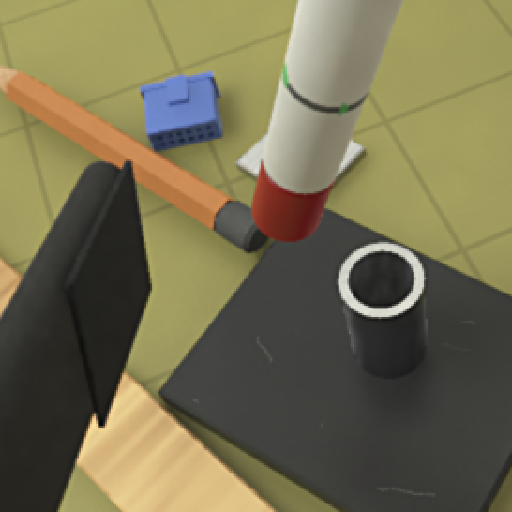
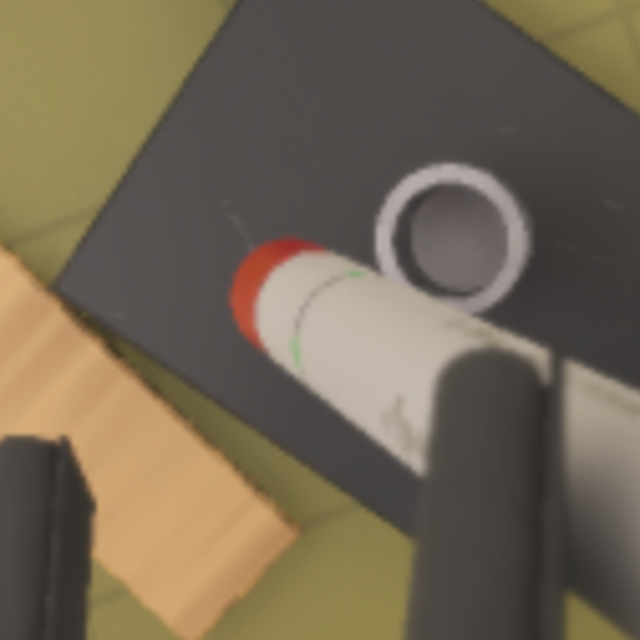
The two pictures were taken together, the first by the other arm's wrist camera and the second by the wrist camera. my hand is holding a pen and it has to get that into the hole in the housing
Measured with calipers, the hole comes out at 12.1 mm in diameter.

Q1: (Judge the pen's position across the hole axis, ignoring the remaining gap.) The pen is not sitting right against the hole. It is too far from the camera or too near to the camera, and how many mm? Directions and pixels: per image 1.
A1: Too near to the camera, by 2.6 mm.
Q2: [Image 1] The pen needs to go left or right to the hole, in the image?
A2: Right
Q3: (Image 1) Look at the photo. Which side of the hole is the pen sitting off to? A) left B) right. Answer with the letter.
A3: A
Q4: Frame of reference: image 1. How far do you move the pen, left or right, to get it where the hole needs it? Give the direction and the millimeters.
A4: 13.3 mm right
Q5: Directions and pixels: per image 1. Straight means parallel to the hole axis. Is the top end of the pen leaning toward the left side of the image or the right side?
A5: Right side
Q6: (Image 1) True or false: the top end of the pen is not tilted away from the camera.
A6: True
